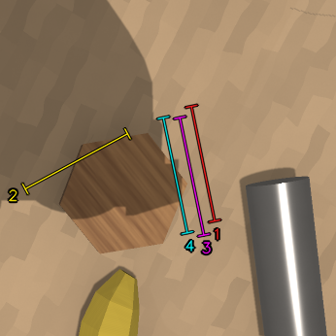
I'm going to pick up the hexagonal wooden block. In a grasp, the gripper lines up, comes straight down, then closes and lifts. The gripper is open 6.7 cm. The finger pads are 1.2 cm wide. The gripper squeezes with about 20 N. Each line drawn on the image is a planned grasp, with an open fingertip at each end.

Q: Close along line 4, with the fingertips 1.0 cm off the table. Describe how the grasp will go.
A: It slips out as the fingers close.
